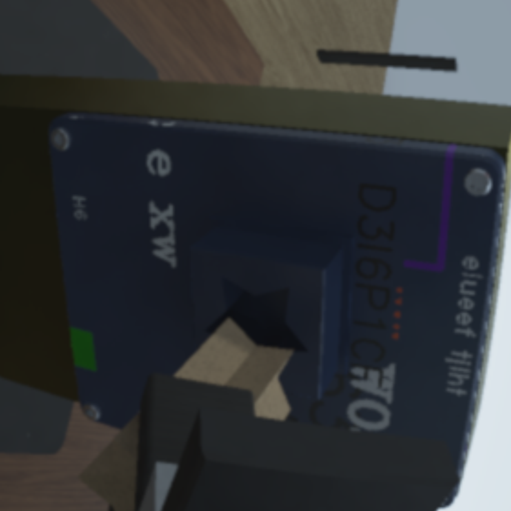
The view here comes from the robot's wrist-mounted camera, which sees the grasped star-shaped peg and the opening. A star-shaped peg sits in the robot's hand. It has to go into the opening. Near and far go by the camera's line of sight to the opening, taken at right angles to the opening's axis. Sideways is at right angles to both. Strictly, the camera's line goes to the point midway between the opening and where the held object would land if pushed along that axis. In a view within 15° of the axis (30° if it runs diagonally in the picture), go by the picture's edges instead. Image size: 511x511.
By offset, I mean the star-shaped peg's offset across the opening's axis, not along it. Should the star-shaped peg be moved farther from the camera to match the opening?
No

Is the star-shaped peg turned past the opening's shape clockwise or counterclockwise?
clockwise

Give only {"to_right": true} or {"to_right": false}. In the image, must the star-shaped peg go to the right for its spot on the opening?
{"to_right": false}

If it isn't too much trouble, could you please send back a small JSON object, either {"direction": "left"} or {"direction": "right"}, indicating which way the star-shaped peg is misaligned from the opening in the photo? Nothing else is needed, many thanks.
{"direction": "right"}

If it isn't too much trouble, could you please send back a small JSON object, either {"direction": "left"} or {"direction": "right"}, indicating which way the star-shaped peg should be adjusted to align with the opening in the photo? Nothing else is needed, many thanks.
{"direction": "left"}
